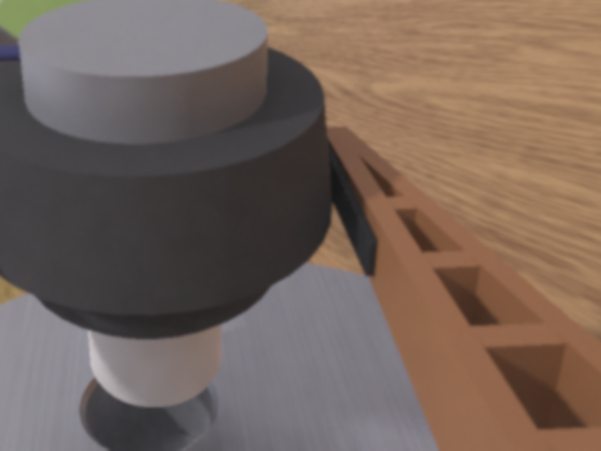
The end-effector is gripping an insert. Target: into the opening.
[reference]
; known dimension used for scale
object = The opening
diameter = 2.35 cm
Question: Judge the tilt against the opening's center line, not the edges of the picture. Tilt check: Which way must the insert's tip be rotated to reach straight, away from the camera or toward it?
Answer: The tip must be rotated 2.7° toward the camera.

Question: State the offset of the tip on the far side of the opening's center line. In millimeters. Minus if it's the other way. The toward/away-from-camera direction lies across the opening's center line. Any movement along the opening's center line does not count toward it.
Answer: -0.1

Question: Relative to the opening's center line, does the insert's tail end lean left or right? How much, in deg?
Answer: 1.6° right

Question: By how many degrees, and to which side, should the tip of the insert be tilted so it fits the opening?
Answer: 1.6° to the right
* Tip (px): (156, 359)
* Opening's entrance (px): (148, 402)
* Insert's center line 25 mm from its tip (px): (151, 241)
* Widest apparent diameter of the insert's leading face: 124 px
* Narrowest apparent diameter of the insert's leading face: 89 px
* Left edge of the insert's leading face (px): (94, 363)
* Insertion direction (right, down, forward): [0.06, 0.93, 0.35]
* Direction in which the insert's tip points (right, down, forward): [0.03, 0.92, 0.39]
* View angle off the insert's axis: 47.4°

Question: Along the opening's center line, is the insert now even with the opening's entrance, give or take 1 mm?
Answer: No
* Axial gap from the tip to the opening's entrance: 9.6 mm
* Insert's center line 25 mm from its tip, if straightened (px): (146, 237)
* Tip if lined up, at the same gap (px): (145, 359)
